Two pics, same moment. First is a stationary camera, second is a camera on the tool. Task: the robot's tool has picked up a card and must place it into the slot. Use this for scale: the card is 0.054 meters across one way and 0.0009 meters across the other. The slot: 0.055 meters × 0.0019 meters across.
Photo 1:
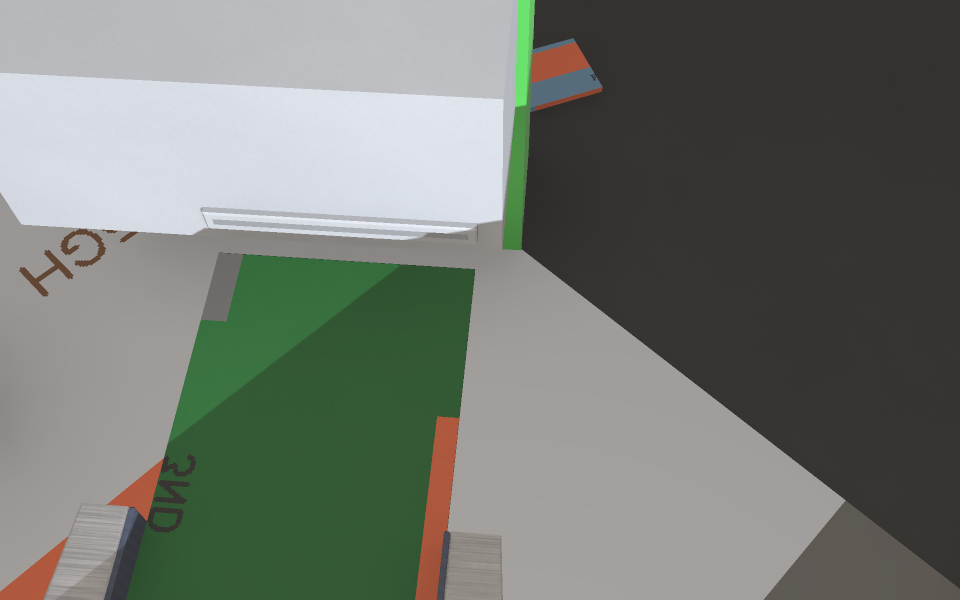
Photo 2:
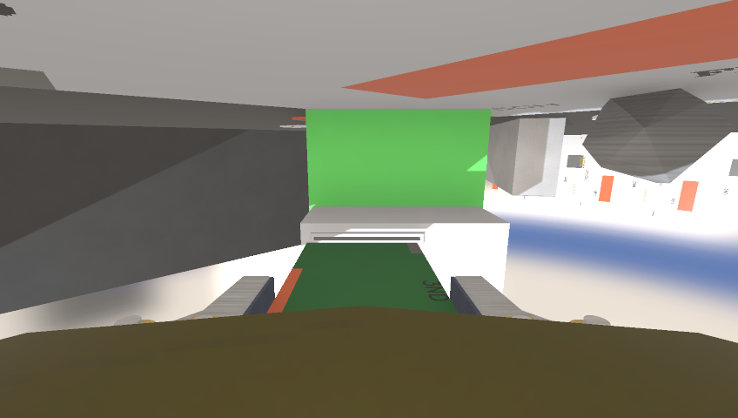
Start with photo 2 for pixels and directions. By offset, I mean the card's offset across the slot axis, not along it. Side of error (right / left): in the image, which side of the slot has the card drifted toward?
Left
